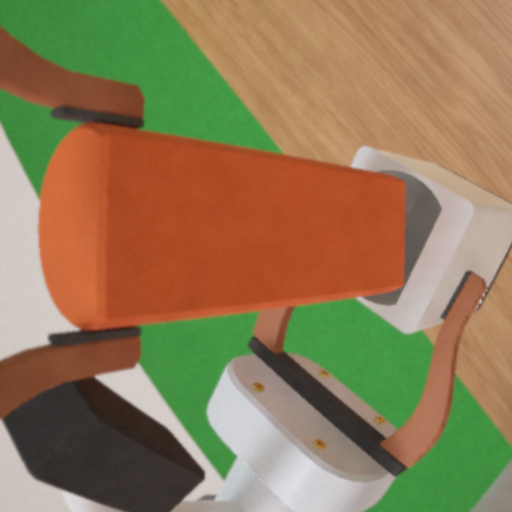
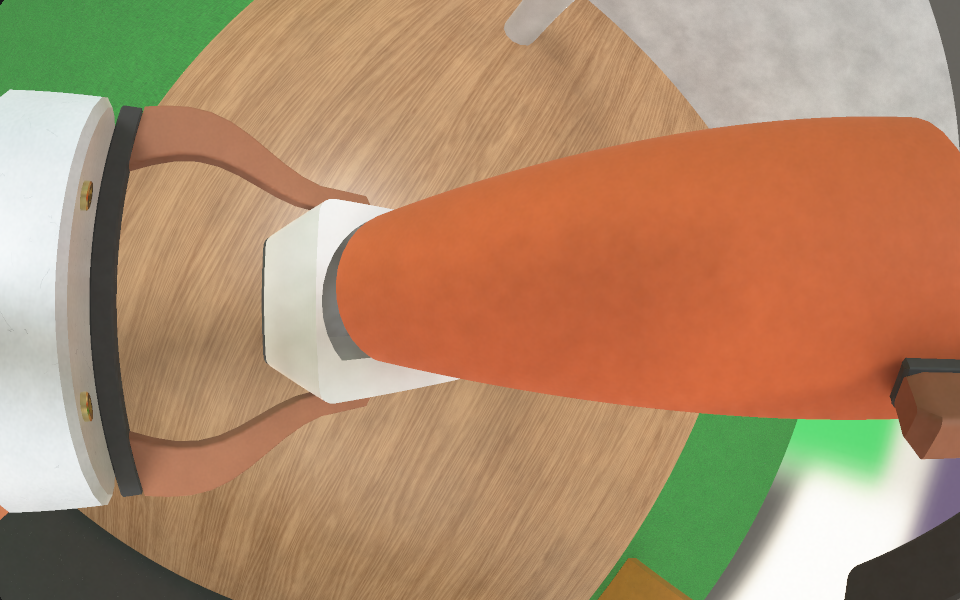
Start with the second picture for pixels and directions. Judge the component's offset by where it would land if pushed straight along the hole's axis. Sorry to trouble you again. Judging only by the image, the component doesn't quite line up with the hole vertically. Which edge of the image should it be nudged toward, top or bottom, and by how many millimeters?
Bottom, 3.2 mm

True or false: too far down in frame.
False

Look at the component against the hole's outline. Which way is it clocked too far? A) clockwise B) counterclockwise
B
